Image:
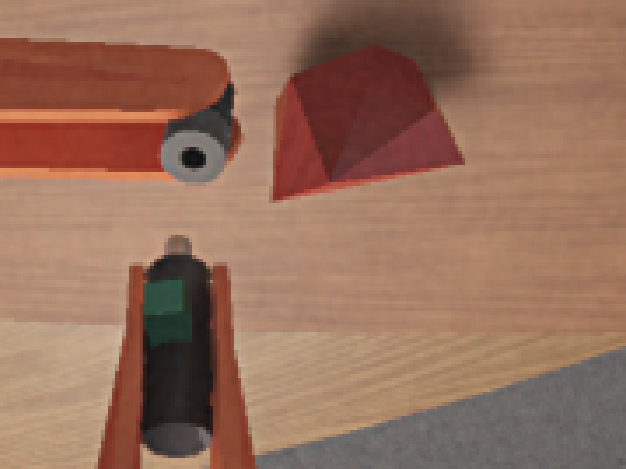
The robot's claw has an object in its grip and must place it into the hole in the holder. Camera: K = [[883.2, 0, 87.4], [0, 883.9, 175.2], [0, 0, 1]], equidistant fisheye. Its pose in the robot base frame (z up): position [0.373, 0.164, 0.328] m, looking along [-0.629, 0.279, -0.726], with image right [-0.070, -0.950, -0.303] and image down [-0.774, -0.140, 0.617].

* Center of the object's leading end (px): (178, 243)
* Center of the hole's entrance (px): (193, 158)
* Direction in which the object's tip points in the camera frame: [0.07, -0.67, 0.74]
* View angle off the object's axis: 47°
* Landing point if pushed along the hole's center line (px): (192, 167)
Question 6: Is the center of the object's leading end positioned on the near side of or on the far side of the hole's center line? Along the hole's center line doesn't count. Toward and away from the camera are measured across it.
Far side
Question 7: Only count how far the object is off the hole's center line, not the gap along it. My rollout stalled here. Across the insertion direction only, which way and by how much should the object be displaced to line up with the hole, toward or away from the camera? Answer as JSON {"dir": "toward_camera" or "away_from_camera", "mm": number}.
{"dir": "toward_camera", "mm": 2}
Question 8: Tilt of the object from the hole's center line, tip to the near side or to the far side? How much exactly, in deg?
Near side, 3°
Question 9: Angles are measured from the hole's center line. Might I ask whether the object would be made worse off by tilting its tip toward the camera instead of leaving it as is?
Yes
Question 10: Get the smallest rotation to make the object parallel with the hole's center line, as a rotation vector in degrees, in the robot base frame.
[-7, 4, 0]
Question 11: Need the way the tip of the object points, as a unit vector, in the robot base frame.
[0.05, 0.23, -0.97]
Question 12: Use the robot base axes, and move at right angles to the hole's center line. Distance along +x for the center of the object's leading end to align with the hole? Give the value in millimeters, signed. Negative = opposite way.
2
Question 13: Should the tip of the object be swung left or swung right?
It should be swung right.
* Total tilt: 8°
